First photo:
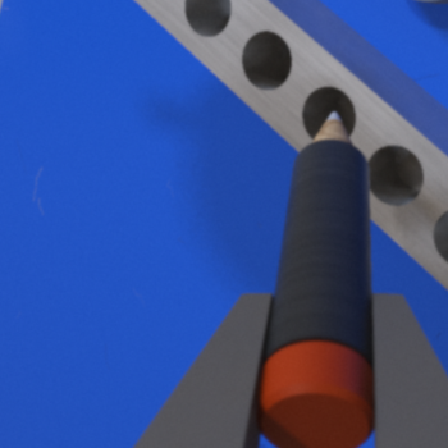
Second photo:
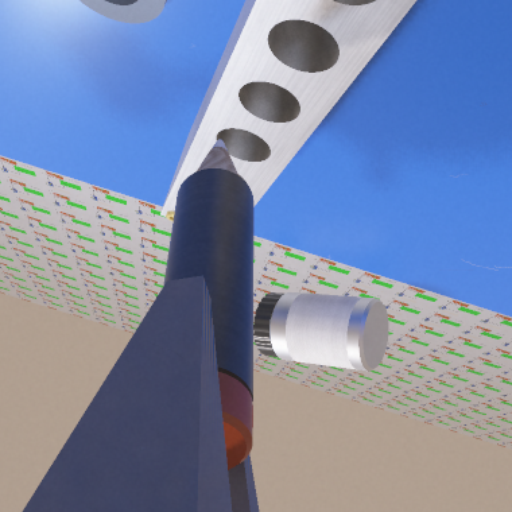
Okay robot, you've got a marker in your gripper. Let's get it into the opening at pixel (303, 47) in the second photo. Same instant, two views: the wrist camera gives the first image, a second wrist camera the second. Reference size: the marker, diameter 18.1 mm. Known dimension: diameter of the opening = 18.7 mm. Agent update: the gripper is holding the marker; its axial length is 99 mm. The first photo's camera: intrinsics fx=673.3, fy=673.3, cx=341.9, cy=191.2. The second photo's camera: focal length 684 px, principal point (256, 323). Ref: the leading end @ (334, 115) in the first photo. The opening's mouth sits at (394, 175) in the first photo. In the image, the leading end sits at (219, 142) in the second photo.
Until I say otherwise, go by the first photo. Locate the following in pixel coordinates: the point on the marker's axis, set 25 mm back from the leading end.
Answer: (331, 164)
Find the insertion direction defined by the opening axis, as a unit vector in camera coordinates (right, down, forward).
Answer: [0.43, -0.19, 0.88]
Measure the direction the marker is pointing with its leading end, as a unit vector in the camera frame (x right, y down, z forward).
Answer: [0.02, -0.57, 0.82]
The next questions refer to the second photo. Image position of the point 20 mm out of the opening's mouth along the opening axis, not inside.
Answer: (282, 113)
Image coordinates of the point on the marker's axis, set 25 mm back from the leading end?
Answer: (215, 194)
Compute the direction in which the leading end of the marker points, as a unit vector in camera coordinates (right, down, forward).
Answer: [0.00, -0.69, 0.72]
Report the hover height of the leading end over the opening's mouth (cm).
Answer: 2.32 cm
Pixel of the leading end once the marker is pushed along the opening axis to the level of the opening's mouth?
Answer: (244, 71)
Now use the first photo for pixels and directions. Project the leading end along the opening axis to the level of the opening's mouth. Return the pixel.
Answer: (368, 108)
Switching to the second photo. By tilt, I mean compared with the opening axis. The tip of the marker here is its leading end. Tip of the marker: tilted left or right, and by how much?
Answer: Left by 8°
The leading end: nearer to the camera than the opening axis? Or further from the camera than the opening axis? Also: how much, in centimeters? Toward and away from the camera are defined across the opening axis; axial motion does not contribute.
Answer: Further, 1.75 cm
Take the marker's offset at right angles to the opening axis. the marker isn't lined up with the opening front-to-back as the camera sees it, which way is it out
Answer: back, away from the camera
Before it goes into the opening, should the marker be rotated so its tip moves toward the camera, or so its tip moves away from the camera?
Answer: It should be rotated so its tip moves toward the camera.
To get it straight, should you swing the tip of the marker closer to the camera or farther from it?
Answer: closer
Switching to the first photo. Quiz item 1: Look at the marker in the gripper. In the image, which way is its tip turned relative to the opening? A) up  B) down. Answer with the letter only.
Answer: A
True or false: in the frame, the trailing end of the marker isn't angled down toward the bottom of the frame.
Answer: False
